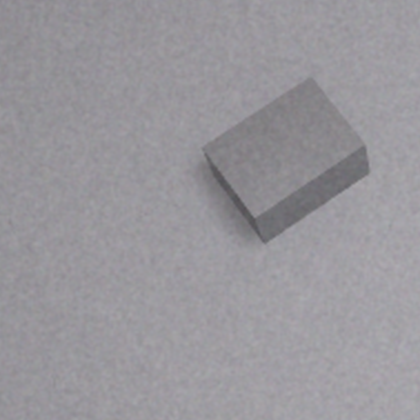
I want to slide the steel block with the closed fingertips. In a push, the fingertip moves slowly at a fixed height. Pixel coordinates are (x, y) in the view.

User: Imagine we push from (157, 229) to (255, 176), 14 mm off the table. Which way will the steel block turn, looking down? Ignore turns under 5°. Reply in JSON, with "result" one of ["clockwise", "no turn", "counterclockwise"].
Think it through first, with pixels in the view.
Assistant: In the view, it goes mostly right.
The center of mass is at (287, 160).
The push's line passes through the center of mass.
Pushing right, through the center of mass, slides it with almost no turn.
Answer: {"result": "no turn"}
